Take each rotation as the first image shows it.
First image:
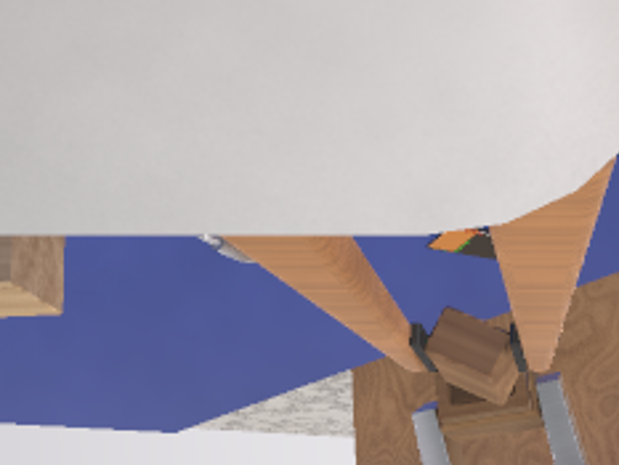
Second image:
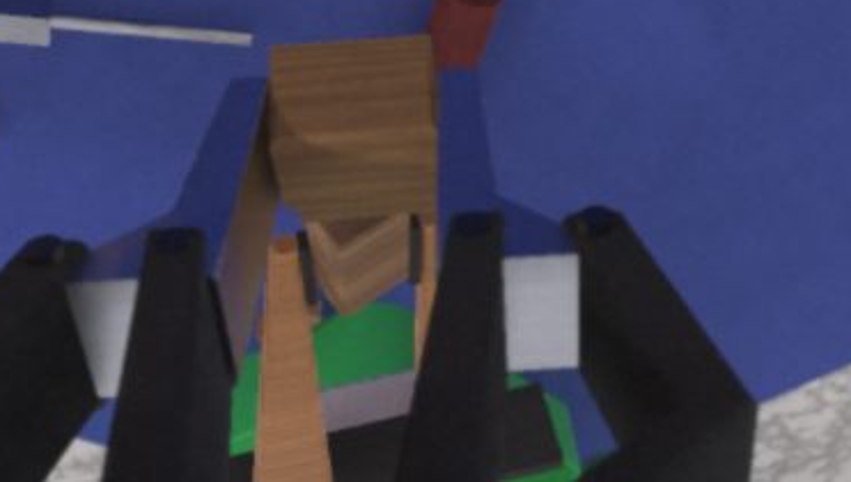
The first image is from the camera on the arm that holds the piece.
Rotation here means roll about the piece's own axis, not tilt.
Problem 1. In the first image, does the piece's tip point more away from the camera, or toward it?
Away

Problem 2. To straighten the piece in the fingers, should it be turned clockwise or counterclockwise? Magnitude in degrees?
24° counterclockwise
